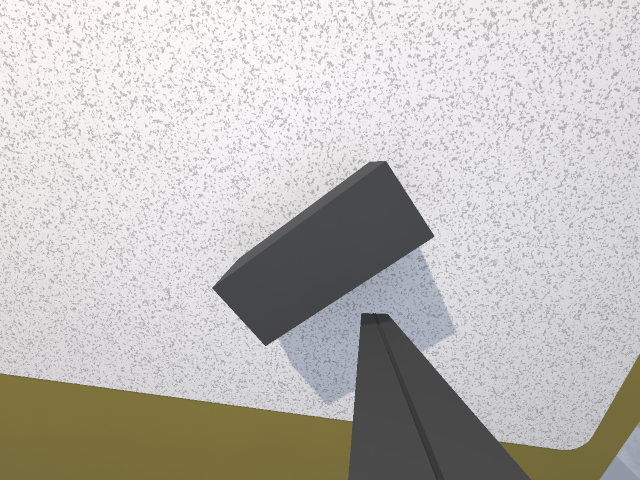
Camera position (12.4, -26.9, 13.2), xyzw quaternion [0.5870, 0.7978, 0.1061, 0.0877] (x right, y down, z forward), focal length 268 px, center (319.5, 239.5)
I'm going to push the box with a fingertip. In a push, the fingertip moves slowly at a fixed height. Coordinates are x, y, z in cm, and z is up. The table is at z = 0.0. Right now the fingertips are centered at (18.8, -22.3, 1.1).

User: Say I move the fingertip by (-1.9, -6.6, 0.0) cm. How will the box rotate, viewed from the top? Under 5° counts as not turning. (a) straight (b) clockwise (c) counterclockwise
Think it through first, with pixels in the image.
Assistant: The push goes from (373, 316) to (256, 243).
In the image, it goes mostly left.
The center of mass is at (320, 249).
The push's line passes below the center of mass.
Pushing left, below the center of mass, turns it clockwise.
Answer: b

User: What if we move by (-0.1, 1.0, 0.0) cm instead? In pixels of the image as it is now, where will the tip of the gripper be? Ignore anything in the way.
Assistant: (394, 319)

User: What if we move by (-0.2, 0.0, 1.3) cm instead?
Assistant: (380, 328)
